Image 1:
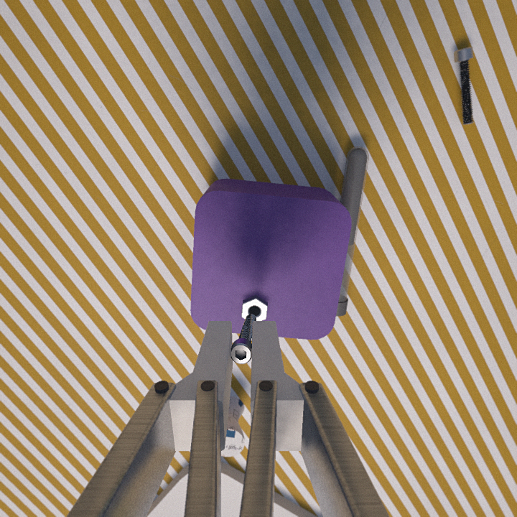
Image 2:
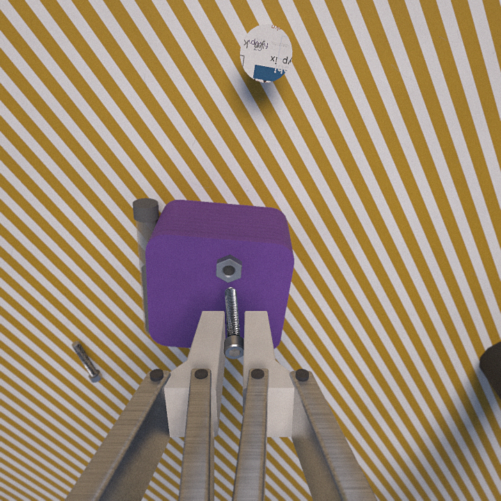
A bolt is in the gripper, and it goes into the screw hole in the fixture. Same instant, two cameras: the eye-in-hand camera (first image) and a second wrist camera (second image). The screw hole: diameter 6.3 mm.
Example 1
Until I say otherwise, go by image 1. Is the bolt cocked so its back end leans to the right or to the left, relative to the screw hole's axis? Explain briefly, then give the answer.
Tip at [251, 319]
30 mm back along its center line: [243, 344]
If it were straight, that would be at [249, 350]
The difference has a component of 6.1 px to the left
At about 2.32 px/mm, that's 6.1 / 2.32 = 2.6 mm
Its back end leans asin(2.6 / 30) = 5° that way, so its tip points to the right
Final answer: left
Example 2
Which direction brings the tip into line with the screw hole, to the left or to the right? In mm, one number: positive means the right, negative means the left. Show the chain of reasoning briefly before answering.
Tip at [251, 319], screw hole at [254, 311]
Gap along the axis ≈ 14.3 mm
Pushed straight in, it lands at [251, 307]
Its miss has a component of 3.0 px to the left
Scale that way ≈ 1.86 px/mm
Offset = 3.0 / 1.86 = 1.6 mm
Final answer: 1.6
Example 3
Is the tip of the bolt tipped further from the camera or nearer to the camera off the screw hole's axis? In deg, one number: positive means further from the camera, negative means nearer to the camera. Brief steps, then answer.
Tip at [251, 319]
30 mm back along its center line: [243, 344]
If it were straight, that would be at [249, 350]
The difference has a component of 5.7 px nearer to the camera
At about 2.03 px/mm, that's 5.7 / 2.03 = 2.8 mm
Its back end leans asin(2.8 / 30) = 5° that way, so its tip points further from the camera
Final answer: 5
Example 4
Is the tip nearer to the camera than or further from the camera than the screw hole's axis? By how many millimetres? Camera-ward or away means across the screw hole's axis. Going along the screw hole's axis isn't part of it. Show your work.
Image 1: tip at [251, 319], screw hole at [254, 311]
Image 2: tip at [230, 291], screw hole at [228, 271]
Let g be the gap along the axis, d the offset away from image 1's camera, and s the offset to the right in image 1
s ≈ -1.6 mm
In image 1 it looks 3.8 mm out along the axis: 0.44 g + 0.9 d + 0.01 s = 3.8
In image 2 it looks 10.0 mm out along the axis: 0.55 g - 0.83 d + 0.05 s = 10.0
Solving: g = 14.2 mm, d = -2.7 mm
Final answer: nearer, 2.7 mm
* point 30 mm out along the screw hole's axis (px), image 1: [253, 339]
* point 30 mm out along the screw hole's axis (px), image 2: [225, 306]
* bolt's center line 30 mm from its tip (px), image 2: [233, 336]
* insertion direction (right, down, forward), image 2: [0.00, -0.51, 0.86]
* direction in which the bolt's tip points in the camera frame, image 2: [-0.09, -0.59, 0.80]
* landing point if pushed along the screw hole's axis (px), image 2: [231, 275]
